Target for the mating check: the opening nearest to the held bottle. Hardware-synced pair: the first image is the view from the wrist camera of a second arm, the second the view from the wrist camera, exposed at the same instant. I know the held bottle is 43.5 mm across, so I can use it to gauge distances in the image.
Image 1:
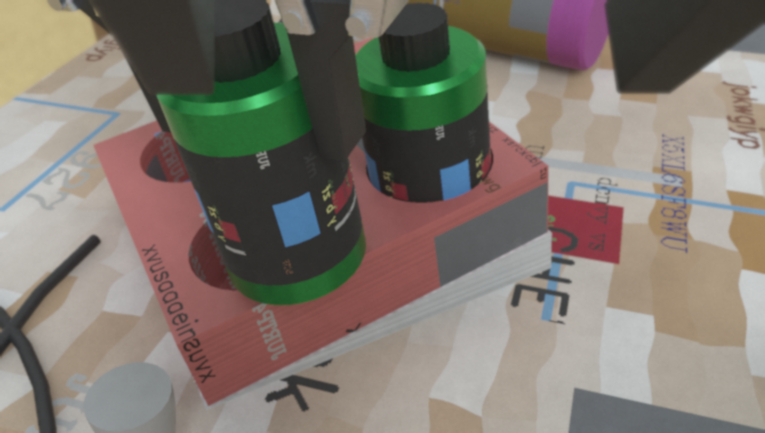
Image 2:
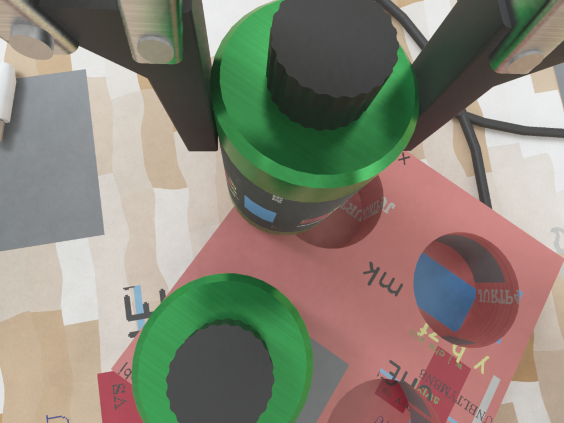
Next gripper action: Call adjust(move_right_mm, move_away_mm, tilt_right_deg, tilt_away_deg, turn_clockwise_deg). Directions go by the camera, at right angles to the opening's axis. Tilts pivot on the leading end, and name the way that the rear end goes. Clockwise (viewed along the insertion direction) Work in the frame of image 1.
adjust(-11.0, 16.3, 0, 0, 0)
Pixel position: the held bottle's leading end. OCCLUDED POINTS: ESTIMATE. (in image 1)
(298, 257)
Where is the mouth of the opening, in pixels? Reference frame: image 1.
(256, 239)
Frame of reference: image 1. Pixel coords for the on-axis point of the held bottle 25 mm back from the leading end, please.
(279, 195)
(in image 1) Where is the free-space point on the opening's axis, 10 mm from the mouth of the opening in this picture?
(248, 216)
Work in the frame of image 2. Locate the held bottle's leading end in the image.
(283, 181)
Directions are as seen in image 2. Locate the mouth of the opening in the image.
(330, 193)
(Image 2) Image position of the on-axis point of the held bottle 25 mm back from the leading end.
(291, 159)
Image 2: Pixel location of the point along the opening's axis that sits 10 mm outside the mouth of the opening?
(336, 186)
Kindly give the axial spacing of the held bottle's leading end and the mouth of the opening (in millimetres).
1.6
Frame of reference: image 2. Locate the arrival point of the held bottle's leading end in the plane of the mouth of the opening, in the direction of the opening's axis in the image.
(282, 182)
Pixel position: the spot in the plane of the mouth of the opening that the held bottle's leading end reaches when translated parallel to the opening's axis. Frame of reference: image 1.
(299, 260)
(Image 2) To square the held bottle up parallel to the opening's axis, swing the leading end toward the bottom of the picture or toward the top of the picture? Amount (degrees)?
0.0°
